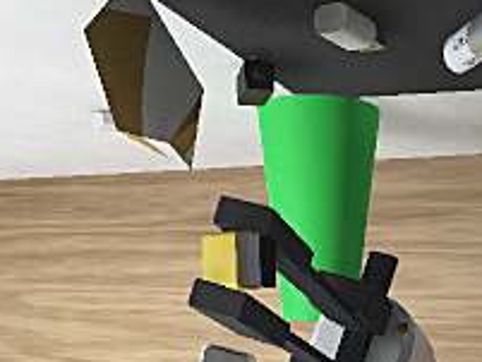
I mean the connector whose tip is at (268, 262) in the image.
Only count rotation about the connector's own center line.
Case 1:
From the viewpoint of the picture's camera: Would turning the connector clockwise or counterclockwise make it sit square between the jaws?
clockwise
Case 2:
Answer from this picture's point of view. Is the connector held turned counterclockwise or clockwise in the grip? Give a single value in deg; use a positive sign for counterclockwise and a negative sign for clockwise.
22
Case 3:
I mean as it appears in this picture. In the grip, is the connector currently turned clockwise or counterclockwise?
counterclockwise
